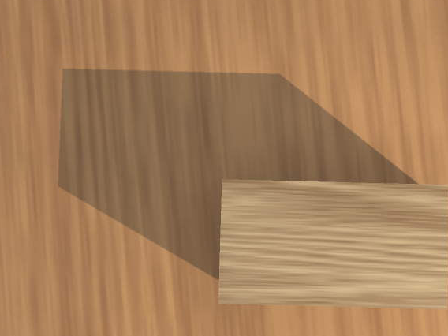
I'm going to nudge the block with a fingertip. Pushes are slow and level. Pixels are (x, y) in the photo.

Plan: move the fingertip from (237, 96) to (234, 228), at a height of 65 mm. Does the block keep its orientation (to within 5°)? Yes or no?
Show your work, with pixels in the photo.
In the photo, it goes mostly down.
The center of mass is at (330, 240). Projected to the push's height, it's at (333, 243).
The push's line passes left of the center of mass.
Pushing down, left of the center of mass, turns it counterclockwise.
Answer: No
